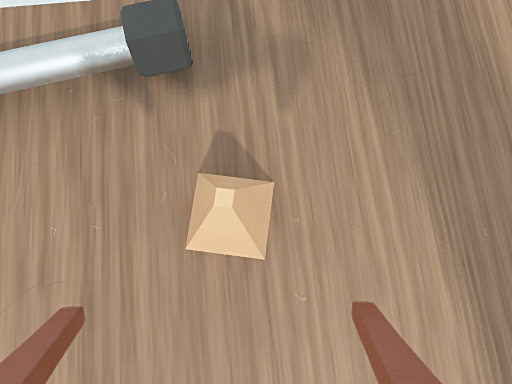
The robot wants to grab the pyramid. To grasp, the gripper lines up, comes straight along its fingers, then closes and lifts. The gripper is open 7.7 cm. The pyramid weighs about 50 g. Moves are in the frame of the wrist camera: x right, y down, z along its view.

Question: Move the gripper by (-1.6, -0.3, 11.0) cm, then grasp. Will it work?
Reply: No.

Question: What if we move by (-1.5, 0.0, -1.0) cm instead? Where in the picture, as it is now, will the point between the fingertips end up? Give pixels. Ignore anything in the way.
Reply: (158, 323)

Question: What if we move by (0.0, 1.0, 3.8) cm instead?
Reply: (228, 304)
